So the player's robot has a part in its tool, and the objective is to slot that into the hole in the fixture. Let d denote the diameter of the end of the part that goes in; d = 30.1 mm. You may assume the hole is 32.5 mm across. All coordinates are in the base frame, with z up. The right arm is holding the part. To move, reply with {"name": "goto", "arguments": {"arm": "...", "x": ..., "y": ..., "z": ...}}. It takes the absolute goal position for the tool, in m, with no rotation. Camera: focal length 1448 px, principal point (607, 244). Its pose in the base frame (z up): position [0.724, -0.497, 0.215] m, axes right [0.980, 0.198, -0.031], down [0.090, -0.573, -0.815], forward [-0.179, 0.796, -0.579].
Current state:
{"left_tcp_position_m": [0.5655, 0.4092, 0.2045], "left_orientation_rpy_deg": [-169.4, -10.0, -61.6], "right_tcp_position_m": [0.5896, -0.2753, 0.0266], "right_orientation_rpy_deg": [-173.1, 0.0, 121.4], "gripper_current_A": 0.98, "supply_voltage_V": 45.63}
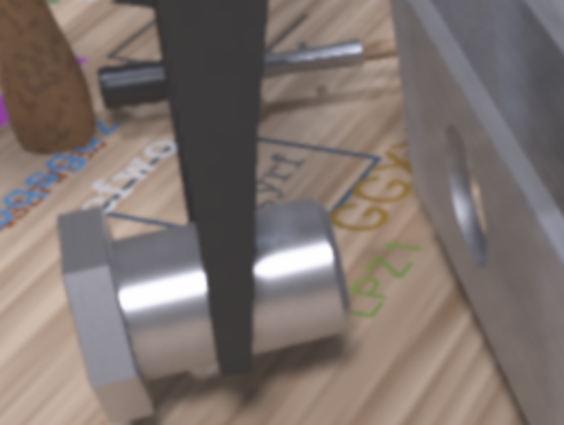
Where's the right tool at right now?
[0.5896, -0.2753, 0.0266]
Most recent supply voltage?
45.63 V
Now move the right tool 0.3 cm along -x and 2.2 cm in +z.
{"name": "goto", "arguments": {"arm": "right", "x": 0.5866, "y": -0.2753, "z": 0.0486}}
